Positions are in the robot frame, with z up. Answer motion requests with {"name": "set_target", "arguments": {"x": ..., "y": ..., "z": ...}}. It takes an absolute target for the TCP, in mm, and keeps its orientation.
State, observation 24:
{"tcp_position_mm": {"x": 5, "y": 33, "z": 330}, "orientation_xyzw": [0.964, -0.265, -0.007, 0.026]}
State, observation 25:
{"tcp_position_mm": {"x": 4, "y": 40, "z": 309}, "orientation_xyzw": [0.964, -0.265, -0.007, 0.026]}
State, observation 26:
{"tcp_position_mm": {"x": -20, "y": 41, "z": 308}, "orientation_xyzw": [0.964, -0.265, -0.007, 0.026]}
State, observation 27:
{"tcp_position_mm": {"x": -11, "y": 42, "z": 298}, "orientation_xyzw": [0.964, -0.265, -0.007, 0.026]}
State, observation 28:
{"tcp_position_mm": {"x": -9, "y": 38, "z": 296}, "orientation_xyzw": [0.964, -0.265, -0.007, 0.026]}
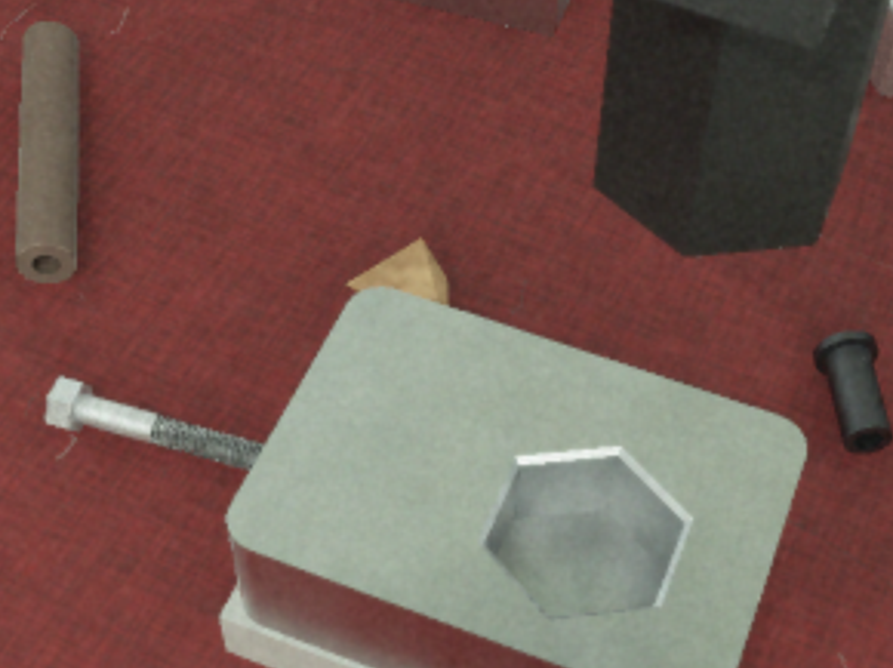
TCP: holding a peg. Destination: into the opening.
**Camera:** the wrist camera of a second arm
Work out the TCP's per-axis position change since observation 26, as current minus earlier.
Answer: {"x": 11, "y": -3, "z": -12}

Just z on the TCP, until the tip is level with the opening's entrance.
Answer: {"name": "set_target", "arguments": {"x": -9, "y": 38, "z": 225}}

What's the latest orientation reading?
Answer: [0.964, -0.265, -0.007, 0.026]
